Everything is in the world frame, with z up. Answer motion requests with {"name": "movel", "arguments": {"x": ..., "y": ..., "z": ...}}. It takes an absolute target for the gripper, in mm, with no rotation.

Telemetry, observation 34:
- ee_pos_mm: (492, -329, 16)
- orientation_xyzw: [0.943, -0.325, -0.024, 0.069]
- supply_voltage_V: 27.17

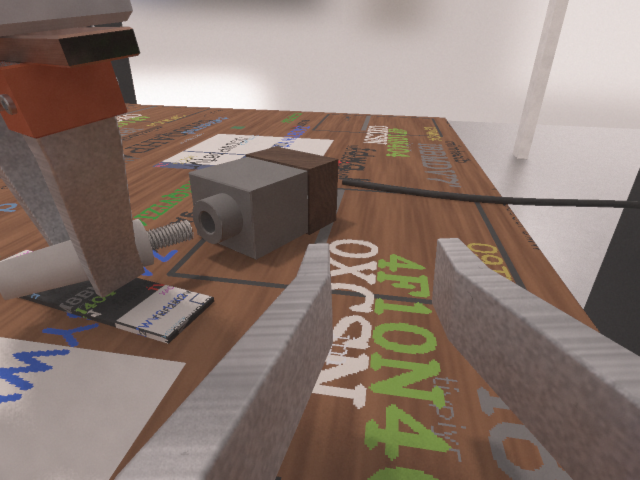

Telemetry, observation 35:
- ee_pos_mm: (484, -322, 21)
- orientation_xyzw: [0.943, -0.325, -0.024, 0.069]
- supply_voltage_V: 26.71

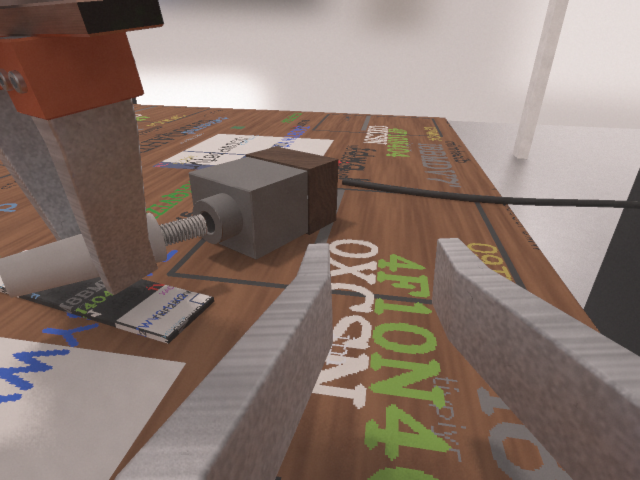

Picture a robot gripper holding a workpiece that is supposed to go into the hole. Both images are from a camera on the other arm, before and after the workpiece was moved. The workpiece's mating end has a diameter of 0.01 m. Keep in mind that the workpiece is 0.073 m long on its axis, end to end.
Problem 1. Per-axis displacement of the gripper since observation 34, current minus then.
(-8, 7, 5)

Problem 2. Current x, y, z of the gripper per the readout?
(484, -322, 21)

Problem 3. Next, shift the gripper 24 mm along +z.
{"name": "movel", "arguments": {"x": 484, "y": -322, "z": 45}}
